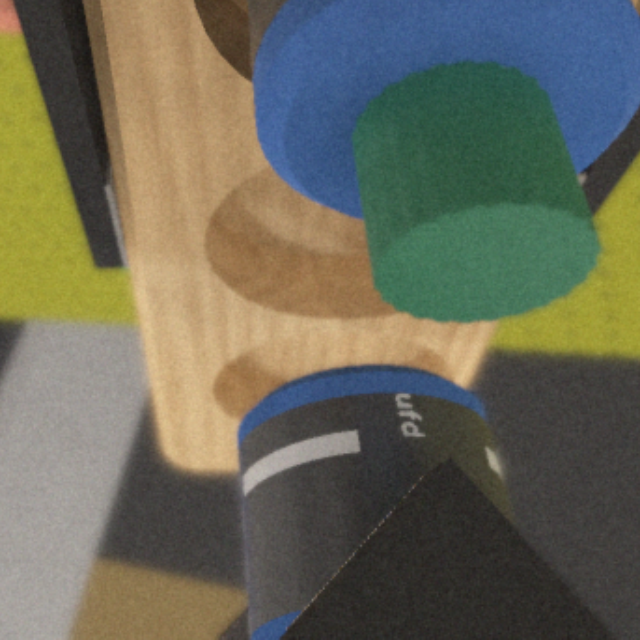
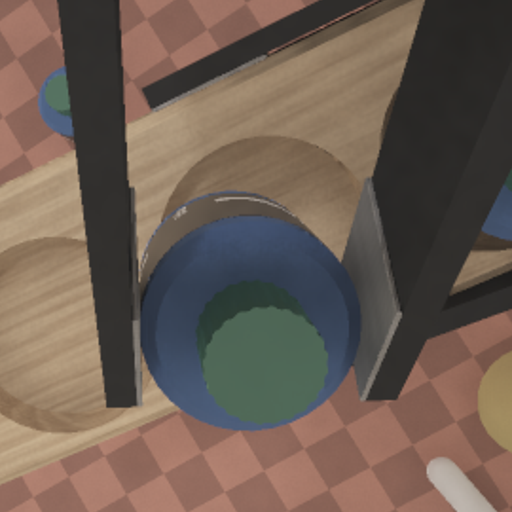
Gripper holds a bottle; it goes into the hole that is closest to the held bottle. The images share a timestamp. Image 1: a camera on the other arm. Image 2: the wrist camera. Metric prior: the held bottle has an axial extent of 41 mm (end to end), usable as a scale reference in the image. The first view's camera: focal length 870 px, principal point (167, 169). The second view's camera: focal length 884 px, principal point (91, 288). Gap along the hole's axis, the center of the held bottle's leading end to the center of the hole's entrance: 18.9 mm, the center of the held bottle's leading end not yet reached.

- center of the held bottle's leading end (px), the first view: (355, 414)
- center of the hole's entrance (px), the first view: (358, 242)
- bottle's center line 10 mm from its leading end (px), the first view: (370, 499)
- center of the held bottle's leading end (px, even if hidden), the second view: (228, 277)
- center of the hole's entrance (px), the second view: (266, 244)
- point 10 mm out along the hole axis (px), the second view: (272, 255)
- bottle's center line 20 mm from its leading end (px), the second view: (243, 313)
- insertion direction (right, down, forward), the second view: [0.09, -0.23, 0.97]
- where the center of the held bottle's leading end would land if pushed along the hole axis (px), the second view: (221, 254)
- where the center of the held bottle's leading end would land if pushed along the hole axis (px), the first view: (339, 276)
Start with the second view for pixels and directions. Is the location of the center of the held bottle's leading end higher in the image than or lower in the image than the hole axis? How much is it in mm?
1.9 mm lower
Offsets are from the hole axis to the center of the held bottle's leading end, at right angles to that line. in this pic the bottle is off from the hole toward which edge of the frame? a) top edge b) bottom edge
b
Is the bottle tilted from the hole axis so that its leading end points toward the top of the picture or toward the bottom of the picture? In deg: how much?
1.2° up
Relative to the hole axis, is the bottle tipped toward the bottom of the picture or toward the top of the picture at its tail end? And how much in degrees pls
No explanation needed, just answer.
1.2° down
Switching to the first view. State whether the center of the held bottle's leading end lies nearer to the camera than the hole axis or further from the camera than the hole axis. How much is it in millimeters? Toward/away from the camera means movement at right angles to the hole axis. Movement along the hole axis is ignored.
7.4 mm further
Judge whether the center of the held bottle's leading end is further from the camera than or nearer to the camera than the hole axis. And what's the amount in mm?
7.4 mm further
